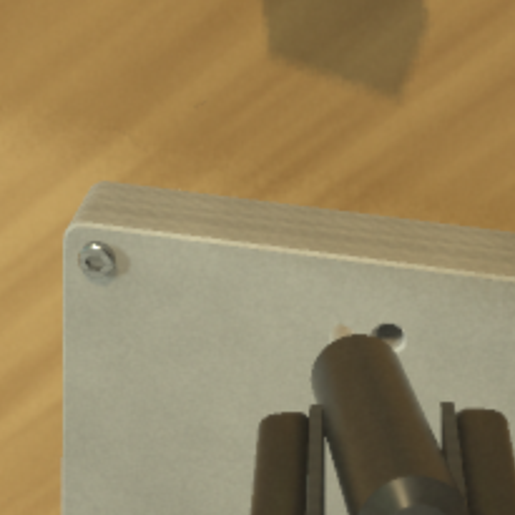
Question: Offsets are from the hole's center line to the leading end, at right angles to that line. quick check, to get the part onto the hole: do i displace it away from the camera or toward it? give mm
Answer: away from the camera, 14 mm

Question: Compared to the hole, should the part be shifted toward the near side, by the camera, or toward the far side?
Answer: Toward the far side, 14 mm.

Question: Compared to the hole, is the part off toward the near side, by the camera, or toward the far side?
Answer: Toward the near side, 14 mm.

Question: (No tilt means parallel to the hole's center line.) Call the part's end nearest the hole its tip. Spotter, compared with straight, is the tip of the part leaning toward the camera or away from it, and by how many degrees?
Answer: Away from the camera, 12°

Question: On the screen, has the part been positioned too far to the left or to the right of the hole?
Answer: It has been positioned too far to the left.

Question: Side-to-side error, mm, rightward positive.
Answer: -8 mm

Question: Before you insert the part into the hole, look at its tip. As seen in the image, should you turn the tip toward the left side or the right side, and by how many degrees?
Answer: The right side, 12 degrees

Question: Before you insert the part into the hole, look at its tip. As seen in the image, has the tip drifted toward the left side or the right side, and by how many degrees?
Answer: The left side, 12 degrees
